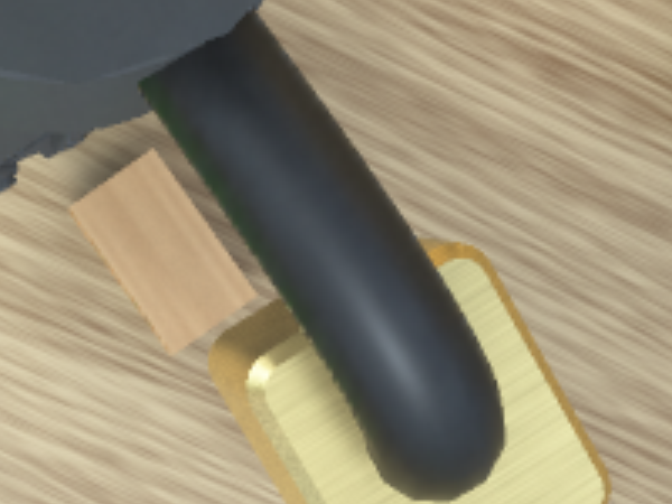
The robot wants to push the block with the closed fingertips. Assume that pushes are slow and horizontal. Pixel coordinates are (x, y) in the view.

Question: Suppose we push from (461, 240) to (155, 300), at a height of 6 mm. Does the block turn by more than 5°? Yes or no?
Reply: Yes

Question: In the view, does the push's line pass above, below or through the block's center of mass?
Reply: Below it
